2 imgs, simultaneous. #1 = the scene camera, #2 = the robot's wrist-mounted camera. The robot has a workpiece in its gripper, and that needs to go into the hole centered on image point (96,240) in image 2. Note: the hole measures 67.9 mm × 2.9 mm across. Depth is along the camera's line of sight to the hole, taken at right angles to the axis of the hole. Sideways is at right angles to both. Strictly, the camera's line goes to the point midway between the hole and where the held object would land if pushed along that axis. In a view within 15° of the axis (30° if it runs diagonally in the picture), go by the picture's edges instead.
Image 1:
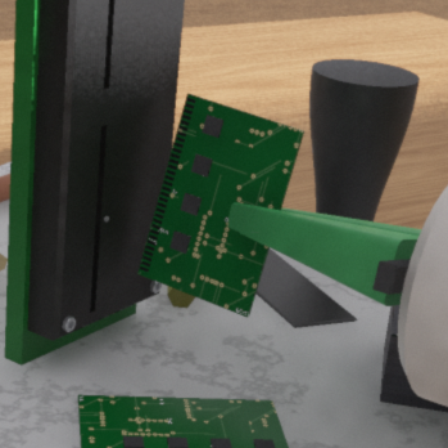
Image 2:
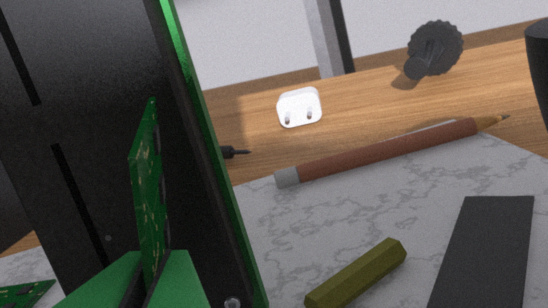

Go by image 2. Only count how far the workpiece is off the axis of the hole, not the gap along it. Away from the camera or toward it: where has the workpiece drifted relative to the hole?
Toward it
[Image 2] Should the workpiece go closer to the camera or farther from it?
Farther
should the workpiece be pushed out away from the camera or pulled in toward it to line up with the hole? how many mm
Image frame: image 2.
pushed out away from the camera, 26 mm
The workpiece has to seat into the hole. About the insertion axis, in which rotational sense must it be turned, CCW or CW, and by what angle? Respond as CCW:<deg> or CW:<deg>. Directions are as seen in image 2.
CCW:14
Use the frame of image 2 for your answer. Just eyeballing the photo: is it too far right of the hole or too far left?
It's too far right.
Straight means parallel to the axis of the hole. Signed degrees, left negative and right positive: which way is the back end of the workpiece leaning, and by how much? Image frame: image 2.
+8°
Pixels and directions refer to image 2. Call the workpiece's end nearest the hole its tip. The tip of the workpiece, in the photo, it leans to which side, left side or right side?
left
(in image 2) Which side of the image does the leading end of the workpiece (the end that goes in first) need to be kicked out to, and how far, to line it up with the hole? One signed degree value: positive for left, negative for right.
-8°
